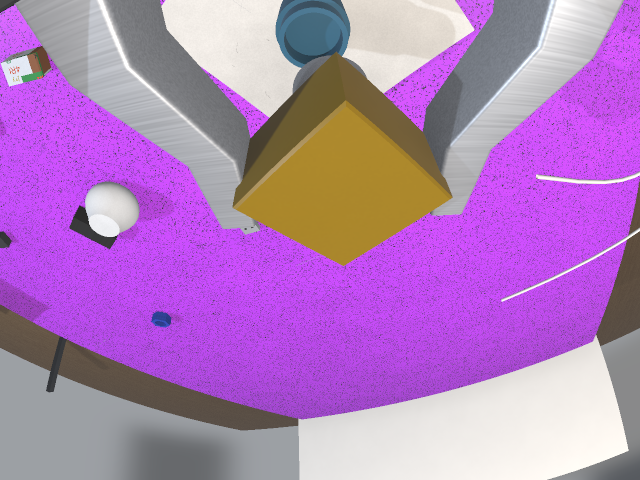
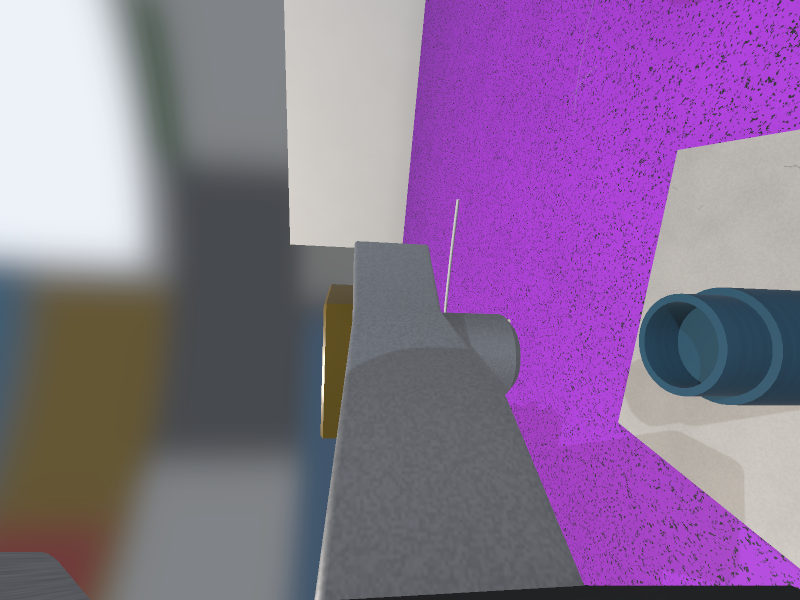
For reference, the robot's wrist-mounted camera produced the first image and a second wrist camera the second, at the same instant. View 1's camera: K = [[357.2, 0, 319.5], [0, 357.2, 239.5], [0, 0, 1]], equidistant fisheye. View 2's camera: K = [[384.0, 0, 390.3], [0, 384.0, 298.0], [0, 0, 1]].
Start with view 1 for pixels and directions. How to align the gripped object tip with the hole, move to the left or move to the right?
left
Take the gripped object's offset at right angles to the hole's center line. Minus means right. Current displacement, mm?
-3.7 mm
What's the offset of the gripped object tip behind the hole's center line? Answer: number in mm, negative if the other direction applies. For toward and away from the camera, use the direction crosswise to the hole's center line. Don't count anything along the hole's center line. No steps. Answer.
-1.7
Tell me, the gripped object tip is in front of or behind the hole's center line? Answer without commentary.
in front
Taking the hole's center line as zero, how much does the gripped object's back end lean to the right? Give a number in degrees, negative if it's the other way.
0
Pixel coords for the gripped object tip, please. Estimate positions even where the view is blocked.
(330, 86)
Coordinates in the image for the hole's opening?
(313, 39)
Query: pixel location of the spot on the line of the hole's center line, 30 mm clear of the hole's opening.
(315, 72)
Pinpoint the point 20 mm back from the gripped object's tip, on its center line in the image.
(335, 127)
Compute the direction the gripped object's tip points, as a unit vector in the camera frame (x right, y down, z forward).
[-0.03, -0.78, 0.62]
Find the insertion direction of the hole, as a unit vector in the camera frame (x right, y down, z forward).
[-0.03, -0.78, 0.62]
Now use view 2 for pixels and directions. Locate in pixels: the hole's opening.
(677, 344)
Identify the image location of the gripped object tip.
(506, 354)
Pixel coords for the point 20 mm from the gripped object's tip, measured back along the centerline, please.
(425, 353)
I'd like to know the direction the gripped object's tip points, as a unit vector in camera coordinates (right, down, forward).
[0.99, 0.03, 0.12]
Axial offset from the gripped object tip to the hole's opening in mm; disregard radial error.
44.0 mm
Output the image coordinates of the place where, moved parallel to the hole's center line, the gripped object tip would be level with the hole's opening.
(670, 357)
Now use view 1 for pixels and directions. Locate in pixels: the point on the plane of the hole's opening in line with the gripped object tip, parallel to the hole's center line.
(323, 34)
